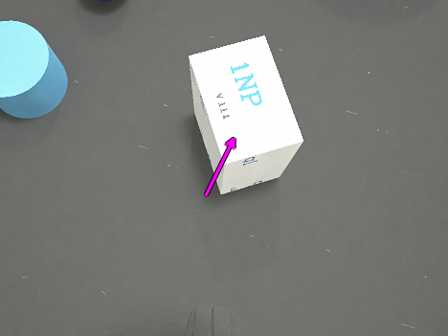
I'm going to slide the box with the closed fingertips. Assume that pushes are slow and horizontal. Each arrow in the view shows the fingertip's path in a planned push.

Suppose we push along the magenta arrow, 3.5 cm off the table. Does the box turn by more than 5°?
Yes.
